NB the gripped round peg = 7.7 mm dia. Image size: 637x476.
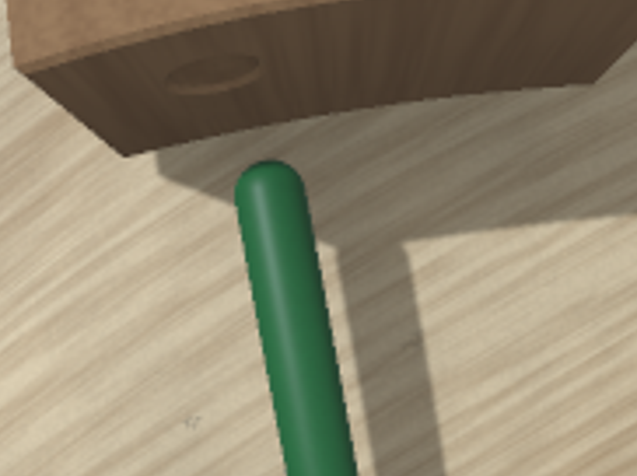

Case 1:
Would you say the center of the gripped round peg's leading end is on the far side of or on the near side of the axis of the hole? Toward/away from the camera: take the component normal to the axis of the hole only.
Far side
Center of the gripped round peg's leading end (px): (263, 161)
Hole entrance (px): (214, 75)
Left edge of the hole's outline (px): (169, 84)
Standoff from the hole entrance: 7.1 mm
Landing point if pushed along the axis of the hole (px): (252, 101)
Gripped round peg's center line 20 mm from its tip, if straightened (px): (296, 341)
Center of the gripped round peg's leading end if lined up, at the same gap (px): (226, 142)
